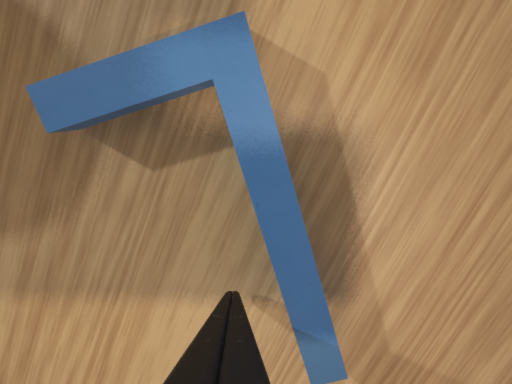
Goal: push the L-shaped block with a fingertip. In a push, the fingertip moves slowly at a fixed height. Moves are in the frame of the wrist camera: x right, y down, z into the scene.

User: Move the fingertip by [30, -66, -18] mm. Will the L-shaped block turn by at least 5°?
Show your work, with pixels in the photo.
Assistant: The push goes from [232, 294] to [308, 133].
In the photo, it goes mostly up.
The center of mass is at [241, 184].
The push's line passes right of the center of mass.
Pushing up, right of the center of mass, turns it counterclockwise.
Answer: Yes.
